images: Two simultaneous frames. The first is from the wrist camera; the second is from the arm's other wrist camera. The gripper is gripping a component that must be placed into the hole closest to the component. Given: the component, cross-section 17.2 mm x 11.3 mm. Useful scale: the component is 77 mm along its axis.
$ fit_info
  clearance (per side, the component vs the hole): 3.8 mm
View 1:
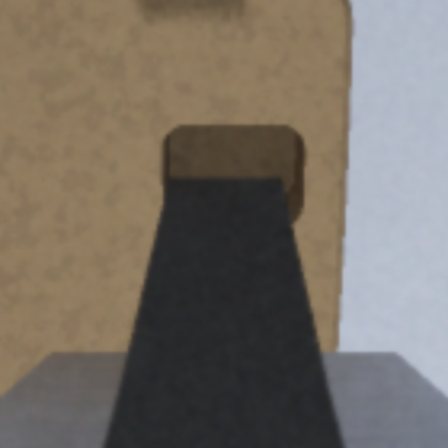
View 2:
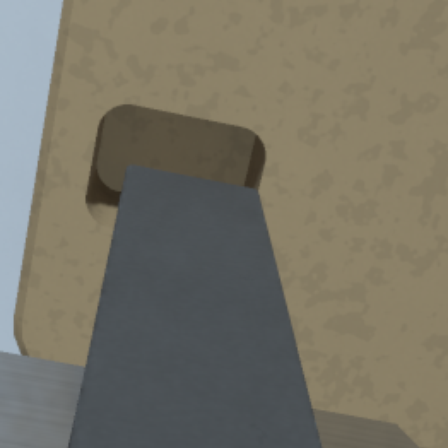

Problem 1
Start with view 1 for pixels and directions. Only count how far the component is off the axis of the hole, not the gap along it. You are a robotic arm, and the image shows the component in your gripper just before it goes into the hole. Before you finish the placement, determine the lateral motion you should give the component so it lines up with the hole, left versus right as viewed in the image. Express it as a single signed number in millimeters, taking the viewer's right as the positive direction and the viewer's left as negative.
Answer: +1.4 mm
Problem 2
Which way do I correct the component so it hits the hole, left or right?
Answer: right
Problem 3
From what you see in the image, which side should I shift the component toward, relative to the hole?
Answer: The right
